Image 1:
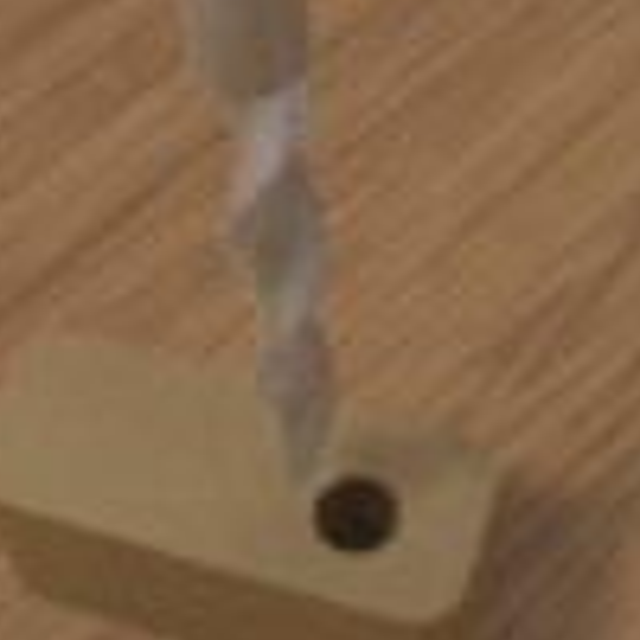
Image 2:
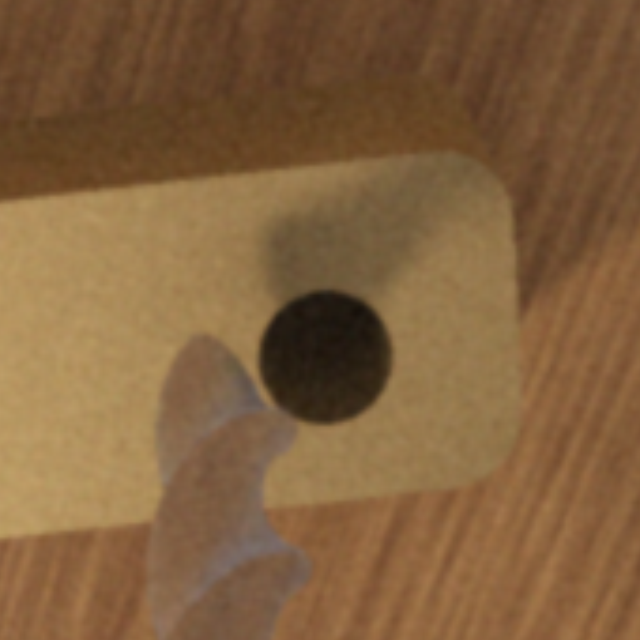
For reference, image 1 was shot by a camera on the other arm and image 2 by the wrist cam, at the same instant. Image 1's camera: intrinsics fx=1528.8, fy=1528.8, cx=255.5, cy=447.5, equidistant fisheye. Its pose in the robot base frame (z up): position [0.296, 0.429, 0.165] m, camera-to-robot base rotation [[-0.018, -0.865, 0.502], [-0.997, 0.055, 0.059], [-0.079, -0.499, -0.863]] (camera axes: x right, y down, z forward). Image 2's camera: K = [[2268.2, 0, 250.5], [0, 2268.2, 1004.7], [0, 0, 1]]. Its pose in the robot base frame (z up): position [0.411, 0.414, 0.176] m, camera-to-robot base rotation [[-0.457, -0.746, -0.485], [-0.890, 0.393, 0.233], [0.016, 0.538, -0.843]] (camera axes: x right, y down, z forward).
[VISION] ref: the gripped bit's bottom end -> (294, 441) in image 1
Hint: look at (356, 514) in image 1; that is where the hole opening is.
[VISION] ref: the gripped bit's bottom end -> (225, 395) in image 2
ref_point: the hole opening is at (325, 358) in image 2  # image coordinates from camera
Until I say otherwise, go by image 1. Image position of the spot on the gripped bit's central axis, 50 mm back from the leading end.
(254, 88)
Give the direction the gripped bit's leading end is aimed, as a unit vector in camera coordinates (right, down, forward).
[0.08, 0.50, 0.86]
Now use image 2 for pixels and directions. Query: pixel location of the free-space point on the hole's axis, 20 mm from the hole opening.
(340, 459)
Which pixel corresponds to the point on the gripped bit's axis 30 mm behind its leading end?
(229, 575)
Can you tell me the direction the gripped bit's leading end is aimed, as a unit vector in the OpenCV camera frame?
[-0.02, -0.54, 0.84]
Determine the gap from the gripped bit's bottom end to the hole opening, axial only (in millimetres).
9.5 mm
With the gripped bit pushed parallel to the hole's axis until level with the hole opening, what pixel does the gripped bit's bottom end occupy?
(224, 350)
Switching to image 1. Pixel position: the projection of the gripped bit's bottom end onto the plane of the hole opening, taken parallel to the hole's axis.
(299, 487)
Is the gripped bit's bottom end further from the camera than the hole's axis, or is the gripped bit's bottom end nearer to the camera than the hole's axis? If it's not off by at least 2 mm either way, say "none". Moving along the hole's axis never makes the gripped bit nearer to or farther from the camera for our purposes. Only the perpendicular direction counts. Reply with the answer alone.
Further
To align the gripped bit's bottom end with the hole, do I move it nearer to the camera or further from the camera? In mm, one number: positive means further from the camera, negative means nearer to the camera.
-3.7
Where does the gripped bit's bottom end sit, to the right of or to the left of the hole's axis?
Left
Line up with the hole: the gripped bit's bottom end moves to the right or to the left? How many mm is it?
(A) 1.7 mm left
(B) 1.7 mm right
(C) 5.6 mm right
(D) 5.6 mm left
C
